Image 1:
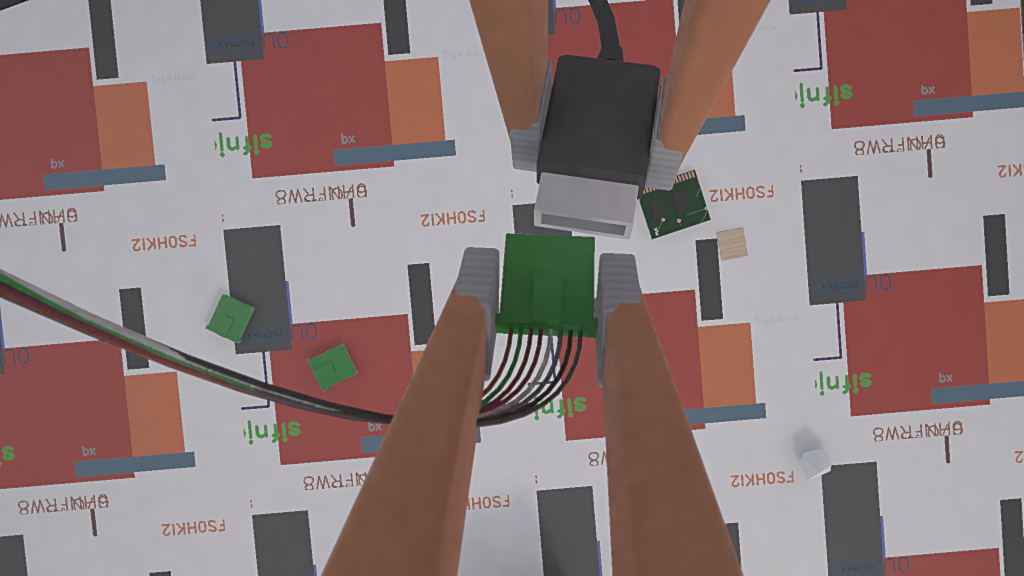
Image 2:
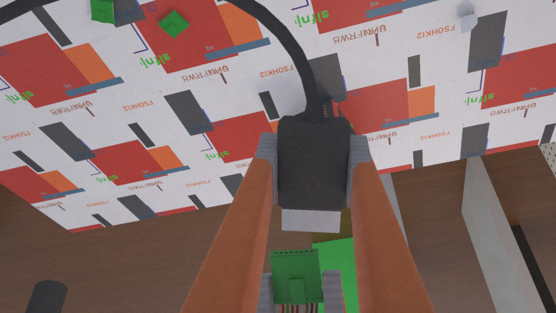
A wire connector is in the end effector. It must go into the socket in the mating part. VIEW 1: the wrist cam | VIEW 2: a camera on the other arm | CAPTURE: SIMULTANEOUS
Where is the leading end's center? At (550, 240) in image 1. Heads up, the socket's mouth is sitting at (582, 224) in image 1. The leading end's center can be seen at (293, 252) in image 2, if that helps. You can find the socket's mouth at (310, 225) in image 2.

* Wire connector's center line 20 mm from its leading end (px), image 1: (546, 321)
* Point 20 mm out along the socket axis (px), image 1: (569, 304)
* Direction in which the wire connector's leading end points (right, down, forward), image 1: [0.06, -0.85, 0.52]
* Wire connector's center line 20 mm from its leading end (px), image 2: (299, 295)
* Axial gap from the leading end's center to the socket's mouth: 8.4 mm
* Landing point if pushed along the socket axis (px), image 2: (294, 234)
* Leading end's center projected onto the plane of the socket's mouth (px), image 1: (556, 206)
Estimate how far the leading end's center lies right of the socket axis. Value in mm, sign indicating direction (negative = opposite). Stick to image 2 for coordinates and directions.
-6.3
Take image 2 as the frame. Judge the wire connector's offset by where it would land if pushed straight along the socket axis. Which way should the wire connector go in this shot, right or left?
It should go right.
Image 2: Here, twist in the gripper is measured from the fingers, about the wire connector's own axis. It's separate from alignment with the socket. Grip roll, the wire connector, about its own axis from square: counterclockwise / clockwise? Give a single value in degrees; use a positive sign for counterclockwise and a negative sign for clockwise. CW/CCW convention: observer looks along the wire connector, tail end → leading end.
0
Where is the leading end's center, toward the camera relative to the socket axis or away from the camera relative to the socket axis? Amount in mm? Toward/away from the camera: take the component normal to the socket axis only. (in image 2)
Toward, 6.1 mm
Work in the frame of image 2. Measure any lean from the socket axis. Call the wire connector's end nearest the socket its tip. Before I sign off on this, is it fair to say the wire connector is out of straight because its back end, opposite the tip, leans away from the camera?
No
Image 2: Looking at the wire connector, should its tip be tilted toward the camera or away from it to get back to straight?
toward
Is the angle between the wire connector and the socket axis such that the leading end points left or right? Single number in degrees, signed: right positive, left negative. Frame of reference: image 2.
-7
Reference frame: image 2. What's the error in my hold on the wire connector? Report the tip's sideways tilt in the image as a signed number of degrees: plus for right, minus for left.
-7°
